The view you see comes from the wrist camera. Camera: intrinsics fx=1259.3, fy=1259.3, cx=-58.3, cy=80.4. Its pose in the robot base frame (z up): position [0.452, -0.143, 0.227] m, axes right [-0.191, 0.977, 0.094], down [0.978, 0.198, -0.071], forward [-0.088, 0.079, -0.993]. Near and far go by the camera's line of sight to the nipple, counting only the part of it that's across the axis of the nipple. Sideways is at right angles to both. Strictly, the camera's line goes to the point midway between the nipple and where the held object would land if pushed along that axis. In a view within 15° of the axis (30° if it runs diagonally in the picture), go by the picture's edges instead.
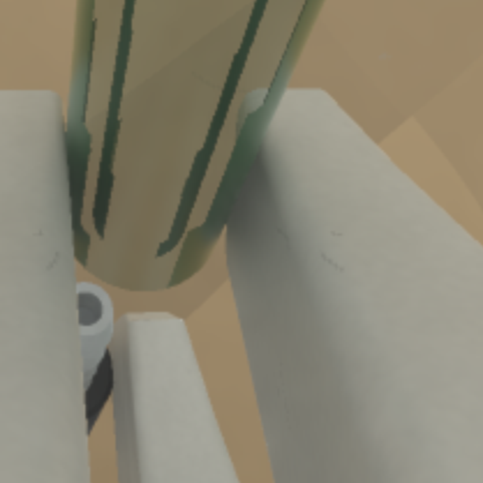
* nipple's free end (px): (85,308)
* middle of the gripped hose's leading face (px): (139,215)
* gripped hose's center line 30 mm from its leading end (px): (186,31)
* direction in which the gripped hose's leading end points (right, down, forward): [0.06, 0.43, 0.90]
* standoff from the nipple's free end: 26.9 mm
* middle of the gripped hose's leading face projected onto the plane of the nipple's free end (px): (98,316)
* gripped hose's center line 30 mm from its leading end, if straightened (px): (218,18)
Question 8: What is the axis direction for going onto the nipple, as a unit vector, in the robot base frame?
[0.37, 0.16, -0.92]
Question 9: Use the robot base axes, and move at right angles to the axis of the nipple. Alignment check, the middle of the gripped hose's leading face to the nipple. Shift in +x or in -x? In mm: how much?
-x, 0.5 mm
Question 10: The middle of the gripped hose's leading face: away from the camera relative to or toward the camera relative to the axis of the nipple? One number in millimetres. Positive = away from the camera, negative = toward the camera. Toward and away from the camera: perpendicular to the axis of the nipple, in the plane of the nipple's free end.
-0.2
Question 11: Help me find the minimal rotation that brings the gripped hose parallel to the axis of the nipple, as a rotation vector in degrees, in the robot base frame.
[-3, -2, -1]
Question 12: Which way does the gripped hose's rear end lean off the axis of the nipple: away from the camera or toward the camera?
toward
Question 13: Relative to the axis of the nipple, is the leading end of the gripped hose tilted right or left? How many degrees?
right, 2.6°
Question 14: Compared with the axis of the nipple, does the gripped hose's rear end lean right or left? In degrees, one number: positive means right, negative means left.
-2.6
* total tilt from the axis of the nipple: 3.8°
